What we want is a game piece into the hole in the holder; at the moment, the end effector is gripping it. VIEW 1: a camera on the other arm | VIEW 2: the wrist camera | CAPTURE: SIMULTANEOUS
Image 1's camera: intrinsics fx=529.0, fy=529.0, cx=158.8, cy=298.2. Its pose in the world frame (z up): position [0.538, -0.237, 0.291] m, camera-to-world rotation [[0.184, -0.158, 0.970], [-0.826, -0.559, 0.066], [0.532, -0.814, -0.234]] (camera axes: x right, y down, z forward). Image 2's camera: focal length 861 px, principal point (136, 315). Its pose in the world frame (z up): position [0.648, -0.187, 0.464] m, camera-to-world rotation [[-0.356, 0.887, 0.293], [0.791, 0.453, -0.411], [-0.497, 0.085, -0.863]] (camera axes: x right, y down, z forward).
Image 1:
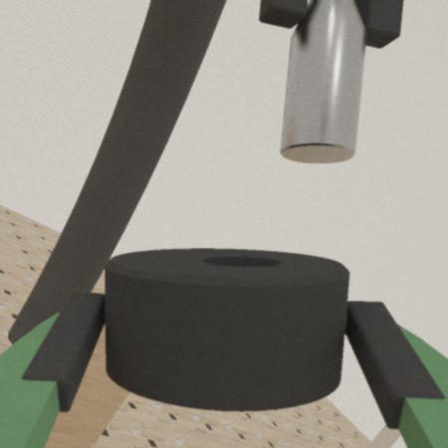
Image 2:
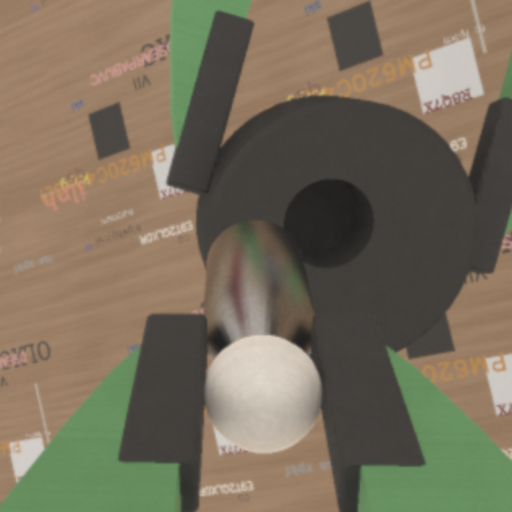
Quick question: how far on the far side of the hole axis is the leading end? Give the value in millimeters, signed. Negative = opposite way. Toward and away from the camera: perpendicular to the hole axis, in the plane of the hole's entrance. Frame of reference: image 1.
10.5
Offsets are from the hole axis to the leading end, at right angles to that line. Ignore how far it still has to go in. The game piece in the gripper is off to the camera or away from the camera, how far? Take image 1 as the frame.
Away from the camera, 10.5 mm.
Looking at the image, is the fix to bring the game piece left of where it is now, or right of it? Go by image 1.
The fix is to bring it left.
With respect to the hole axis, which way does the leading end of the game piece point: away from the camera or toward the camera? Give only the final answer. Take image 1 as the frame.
Toward
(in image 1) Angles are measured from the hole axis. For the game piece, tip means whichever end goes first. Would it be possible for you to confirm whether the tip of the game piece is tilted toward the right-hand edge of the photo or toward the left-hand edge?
It is tilted toward the left-hand edge.
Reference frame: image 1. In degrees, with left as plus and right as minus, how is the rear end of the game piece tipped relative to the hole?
-2°
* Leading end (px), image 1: (316, 155)
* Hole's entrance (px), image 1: (241, 261)
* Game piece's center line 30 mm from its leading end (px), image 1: (328, 34)
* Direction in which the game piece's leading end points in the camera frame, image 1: [-0.09, 1.00, 0.02]
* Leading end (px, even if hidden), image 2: (254, 264)
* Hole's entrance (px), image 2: (328, 224)
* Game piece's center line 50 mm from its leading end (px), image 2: (262, 399)
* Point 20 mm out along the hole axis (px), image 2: (351, 242)
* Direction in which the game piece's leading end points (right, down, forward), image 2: [0.10, -0.43, 0.90]
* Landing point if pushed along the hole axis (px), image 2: (238, 238)
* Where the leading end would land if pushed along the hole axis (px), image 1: (309, 259)
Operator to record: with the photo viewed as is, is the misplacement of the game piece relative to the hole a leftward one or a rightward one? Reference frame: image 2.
Leftward
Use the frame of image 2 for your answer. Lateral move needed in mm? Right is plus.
19.7 mm
